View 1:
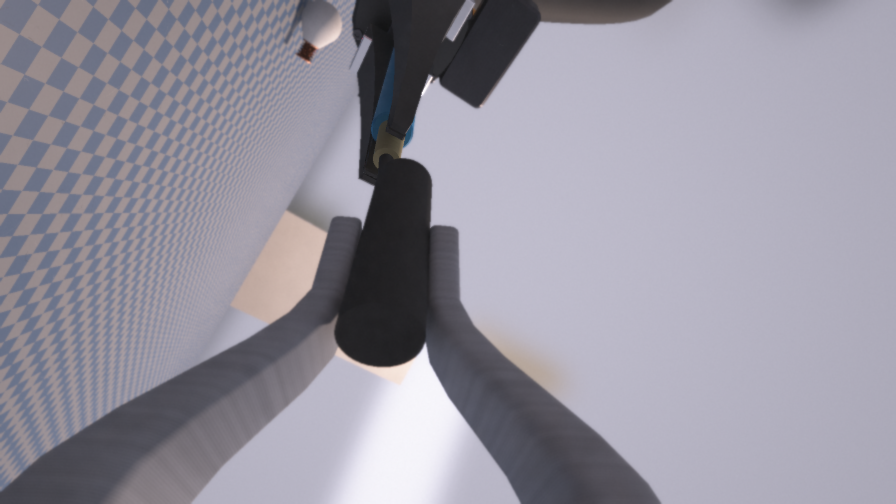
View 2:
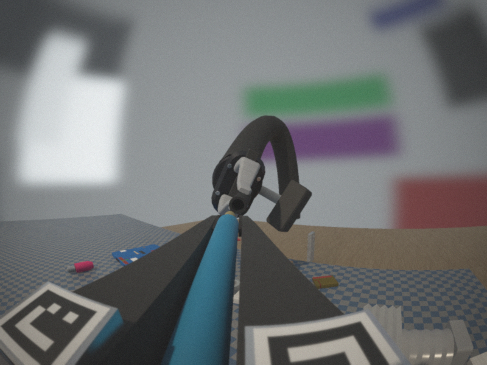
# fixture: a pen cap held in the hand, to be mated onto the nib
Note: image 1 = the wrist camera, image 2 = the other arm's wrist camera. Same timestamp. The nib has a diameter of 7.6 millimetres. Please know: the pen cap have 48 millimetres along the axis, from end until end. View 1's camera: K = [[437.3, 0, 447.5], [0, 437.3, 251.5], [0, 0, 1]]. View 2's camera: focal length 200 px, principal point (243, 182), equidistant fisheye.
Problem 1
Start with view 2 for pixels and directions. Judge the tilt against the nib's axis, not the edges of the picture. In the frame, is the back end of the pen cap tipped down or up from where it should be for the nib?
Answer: down

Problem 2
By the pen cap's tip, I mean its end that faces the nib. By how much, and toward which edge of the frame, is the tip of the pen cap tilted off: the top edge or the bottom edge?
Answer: 3° toward the top edge

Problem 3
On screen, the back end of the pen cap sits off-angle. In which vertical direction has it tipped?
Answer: Down

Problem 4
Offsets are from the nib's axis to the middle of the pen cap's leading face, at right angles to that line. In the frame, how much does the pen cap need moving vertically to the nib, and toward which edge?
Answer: 4 mm, toward the bottom edge

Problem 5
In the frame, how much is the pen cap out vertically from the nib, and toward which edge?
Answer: 4 mm, toward the top edge

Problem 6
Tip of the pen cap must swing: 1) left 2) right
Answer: 2

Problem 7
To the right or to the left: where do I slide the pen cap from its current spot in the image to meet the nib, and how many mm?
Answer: To the left, 5 mm

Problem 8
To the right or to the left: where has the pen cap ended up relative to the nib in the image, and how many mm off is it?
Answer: To the right, 5 mm

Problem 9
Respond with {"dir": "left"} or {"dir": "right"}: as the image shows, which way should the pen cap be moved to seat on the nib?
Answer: {"dir": "left"}
